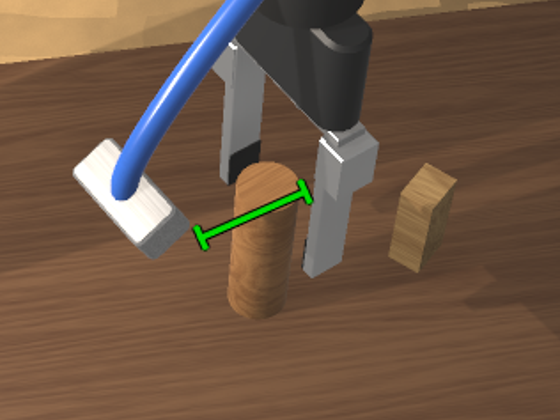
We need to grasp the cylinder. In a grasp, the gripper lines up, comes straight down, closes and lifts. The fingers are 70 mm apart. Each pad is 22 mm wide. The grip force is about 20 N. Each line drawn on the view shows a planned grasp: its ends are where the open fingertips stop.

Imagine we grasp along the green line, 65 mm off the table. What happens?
It's held firmly, and lifts cleanly.
